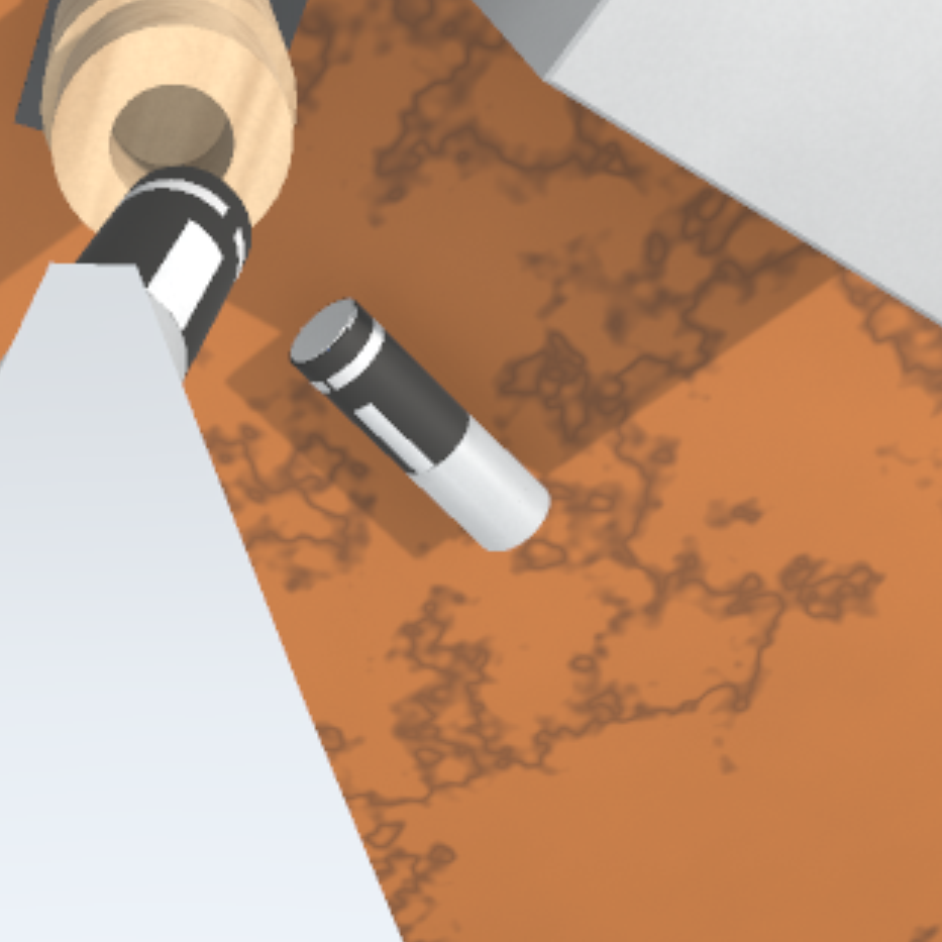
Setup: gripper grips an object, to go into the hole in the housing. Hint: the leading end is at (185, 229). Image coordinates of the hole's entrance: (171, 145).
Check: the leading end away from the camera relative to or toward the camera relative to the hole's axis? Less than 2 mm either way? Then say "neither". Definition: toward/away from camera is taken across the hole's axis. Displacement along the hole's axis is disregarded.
neither

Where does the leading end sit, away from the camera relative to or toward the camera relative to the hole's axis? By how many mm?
0 mm

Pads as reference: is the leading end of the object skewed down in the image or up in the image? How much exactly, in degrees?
2 degrees up

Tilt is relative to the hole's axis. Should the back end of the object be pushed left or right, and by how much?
Right, 16°

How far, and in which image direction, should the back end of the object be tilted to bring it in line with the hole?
16° to the right
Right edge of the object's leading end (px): (252, 229)
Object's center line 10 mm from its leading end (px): (161, 267)
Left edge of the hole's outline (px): (109, 151)
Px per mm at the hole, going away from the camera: 8.0
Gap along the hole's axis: 27 mm
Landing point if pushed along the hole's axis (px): (177, 148)
